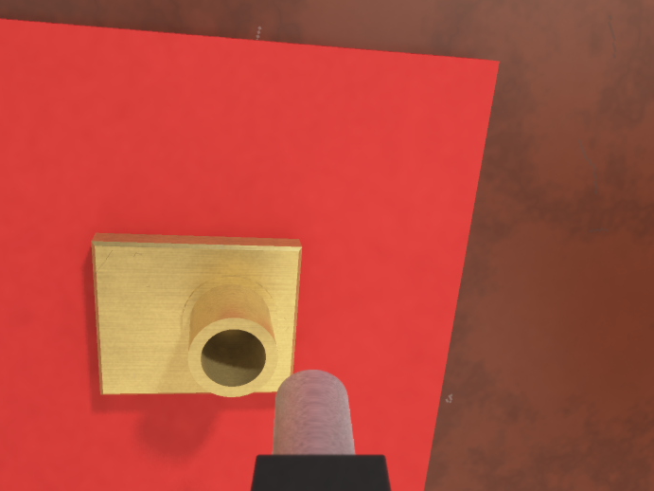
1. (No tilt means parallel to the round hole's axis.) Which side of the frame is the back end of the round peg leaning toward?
Left

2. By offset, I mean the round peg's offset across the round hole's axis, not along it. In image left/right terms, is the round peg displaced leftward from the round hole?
No

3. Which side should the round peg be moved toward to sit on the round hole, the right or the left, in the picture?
left

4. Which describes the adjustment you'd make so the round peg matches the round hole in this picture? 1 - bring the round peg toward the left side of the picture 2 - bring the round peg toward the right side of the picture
1
